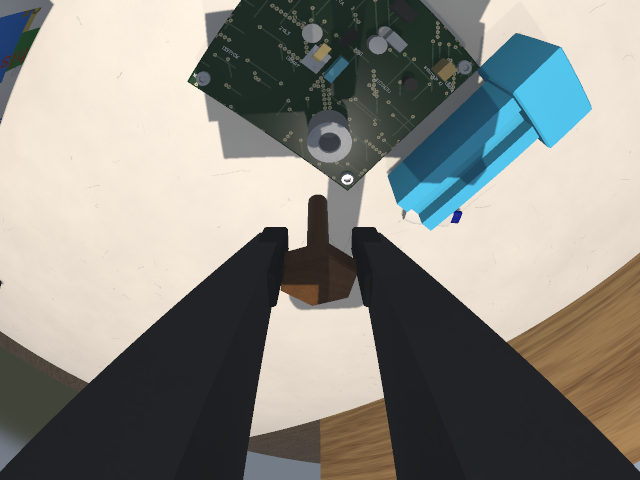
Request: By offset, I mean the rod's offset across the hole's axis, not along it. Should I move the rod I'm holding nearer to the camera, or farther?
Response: I should move it nearer.

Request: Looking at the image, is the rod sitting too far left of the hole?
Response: Yes

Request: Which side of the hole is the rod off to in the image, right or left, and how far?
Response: Left, 4.6 mm
